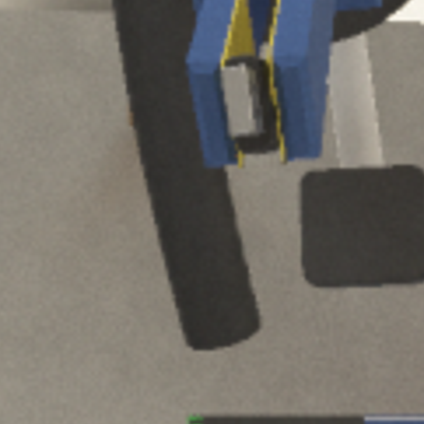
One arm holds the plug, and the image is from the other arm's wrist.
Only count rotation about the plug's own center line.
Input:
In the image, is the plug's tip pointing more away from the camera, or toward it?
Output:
toward

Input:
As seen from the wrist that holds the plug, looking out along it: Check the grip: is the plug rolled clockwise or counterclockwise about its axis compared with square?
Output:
clockwise

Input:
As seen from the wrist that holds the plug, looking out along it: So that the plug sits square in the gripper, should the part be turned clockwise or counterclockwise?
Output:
counterclockwise
